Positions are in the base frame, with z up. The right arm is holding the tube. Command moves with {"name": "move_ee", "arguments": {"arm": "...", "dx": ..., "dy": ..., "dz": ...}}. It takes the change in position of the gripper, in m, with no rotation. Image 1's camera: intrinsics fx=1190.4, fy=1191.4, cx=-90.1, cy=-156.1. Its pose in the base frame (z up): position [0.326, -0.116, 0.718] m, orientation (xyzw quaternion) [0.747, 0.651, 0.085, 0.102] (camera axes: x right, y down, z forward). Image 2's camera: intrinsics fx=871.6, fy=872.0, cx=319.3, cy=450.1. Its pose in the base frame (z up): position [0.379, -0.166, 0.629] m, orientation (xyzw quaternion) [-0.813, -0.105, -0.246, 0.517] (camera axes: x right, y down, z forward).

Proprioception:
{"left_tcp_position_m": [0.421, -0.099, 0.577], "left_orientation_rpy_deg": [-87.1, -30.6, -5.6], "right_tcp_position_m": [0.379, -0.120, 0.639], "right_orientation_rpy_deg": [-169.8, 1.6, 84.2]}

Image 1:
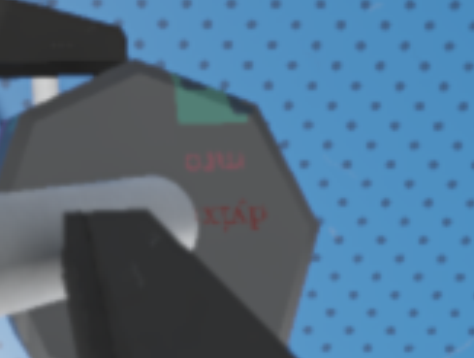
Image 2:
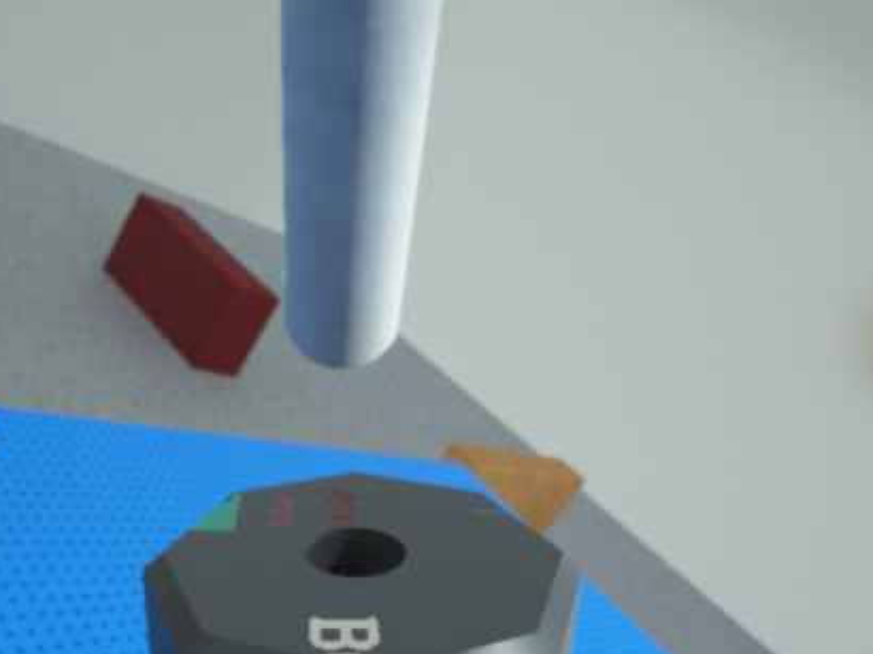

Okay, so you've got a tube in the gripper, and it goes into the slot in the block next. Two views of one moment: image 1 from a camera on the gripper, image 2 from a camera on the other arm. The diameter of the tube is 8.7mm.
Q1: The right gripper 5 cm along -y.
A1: {"name": "move_ee", "arguments": {"arm": "right", "dx": 0.000, "dy": -0.050, "dz": 0.000}}
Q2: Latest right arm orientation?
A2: [-169.8, 1.6, 84.2]
